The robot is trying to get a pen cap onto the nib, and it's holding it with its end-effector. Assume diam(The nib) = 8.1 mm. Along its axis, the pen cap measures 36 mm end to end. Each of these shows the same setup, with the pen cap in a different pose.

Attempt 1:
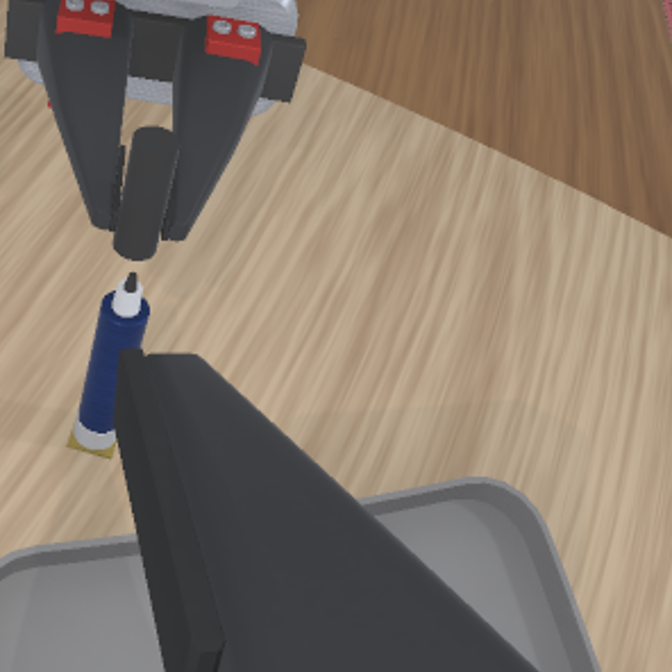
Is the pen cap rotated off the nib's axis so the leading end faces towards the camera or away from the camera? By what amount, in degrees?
2 degrees towards
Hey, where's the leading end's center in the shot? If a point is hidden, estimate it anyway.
(134, 246)
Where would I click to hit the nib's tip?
(133, 274)
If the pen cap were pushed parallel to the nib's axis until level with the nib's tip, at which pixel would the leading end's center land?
(128, 274)

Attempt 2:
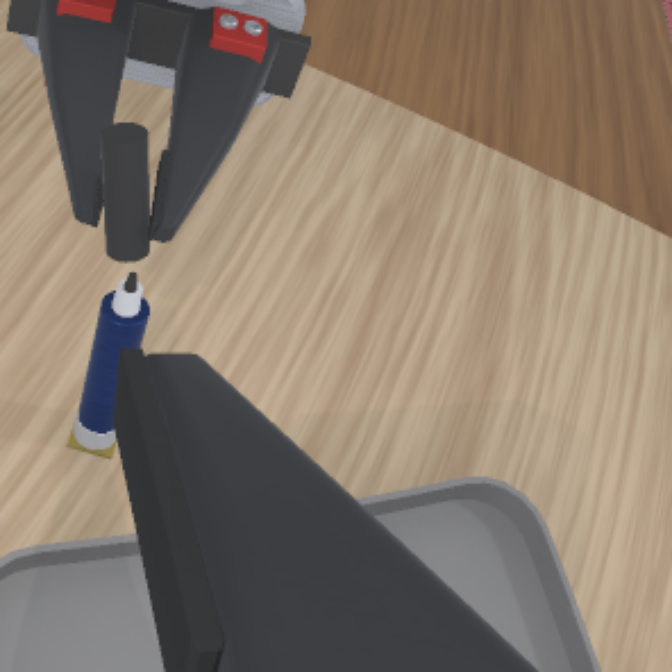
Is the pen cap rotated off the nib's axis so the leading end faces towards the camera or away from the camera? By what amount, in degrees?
9 degrees towards
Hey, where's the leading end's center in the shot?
(128, 250)
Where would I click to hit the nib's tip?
(133, 274)
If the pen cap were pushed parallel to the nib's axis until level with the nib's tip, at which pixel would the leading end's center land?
(122, 274)

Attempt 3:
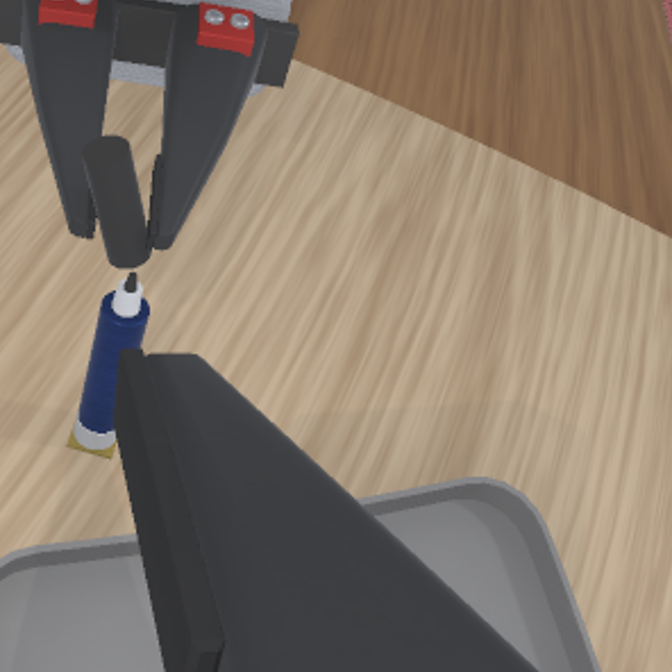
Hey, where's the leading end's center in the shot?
(129, 254)
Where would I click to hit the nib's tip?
(133, 274)
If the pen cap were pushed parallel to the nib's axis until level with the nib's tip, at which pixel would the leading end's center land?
(123, 280)

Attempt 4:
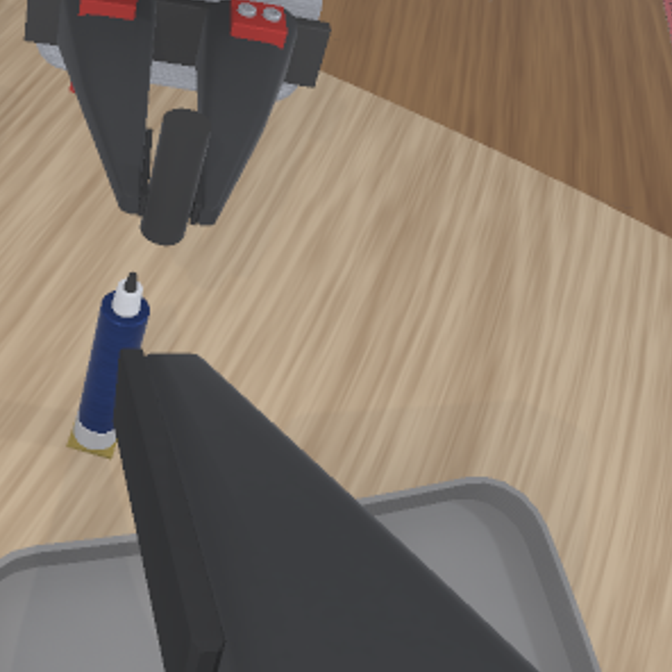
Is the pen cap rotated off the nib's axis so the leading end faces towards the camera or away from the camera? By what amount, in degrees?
1 degree towards
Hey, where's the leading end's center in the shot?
(162, 230)
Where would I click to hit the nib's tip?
(133, 274)
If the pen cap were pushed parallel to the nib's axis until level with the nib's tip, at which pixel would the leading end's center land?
(150, 278)

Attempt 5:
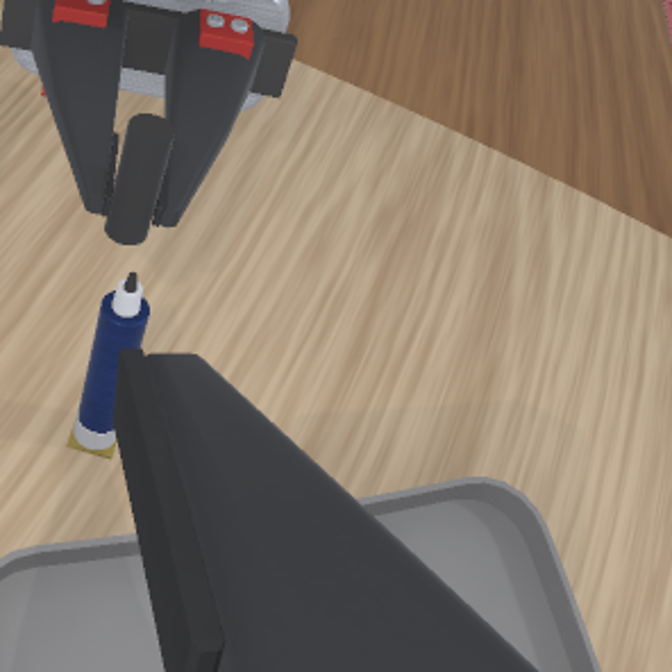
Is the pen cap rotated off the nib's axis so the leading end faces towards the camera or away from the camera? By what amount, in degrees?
1 degree towards
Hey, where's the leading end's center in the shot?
(125, 231)
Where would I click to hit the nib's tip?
(133, 274)
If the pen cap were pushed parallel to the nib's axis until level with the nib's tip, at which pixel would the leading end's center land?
(120, 257)

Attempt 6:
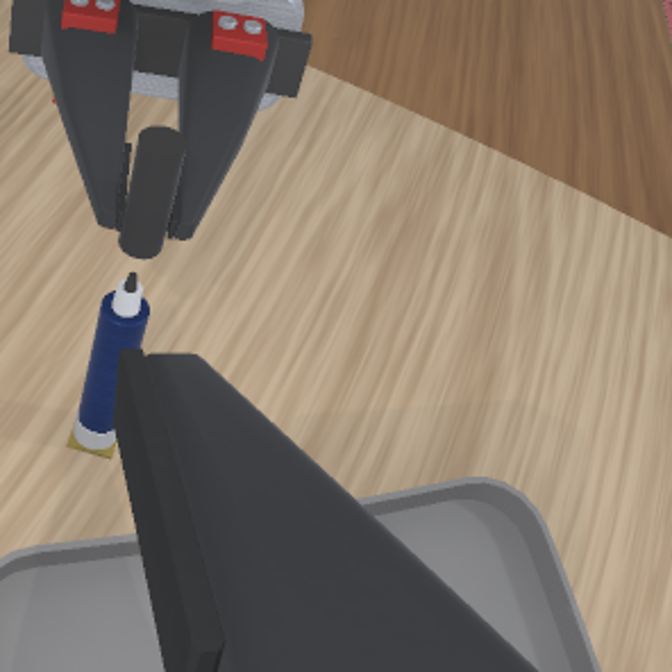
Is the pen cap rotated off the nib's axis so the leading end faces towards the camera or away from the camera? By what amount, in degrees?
0 degrees
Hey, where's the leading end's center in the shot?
(140, 244)
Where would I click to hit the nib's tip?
(133, 274)
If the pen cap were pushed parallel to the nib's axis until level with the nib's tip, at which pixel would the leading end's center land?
(133, 274)

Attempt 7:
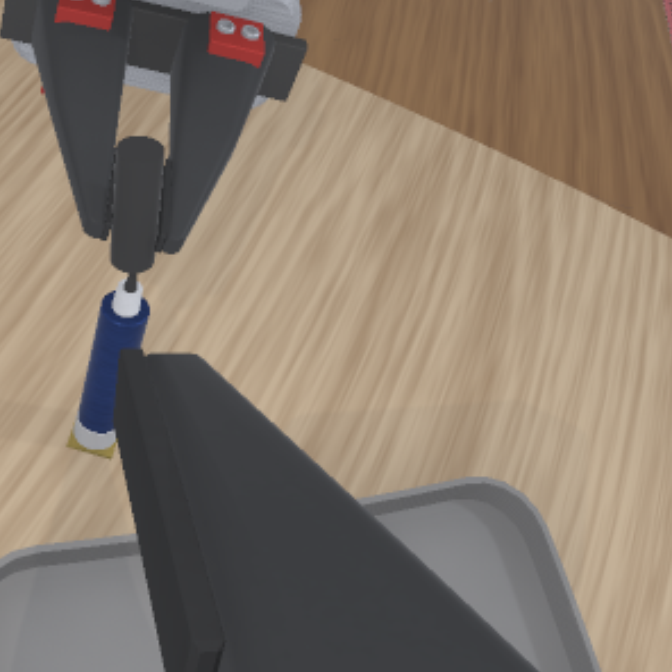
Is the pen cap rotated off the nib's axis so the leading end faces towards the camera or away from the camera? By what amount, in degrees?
4 degrees towards
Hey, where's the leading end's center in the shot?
(132, 259)
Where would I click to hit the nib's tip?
(133, 274)
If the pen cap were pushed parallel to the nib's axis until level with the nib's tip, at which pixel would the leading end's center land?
(127, 282)
